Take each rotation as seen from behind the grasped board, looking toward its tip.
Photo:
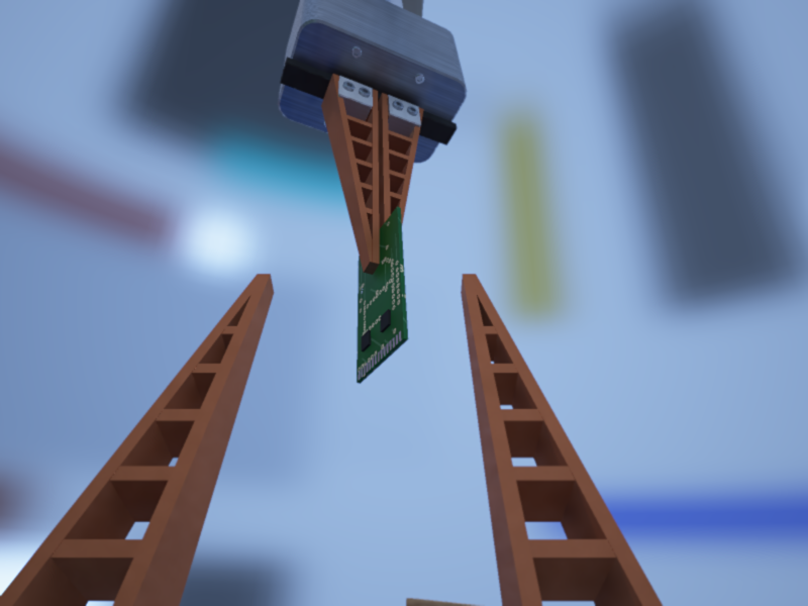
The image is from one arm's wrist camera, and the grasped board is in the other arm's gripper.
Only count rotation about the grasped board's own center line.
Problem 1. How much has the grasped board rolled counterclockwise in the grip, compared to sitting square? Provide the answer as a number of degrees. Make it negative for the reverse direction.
7

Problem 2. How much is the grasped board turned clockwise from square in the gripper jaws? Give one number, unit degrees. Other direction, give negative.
-7
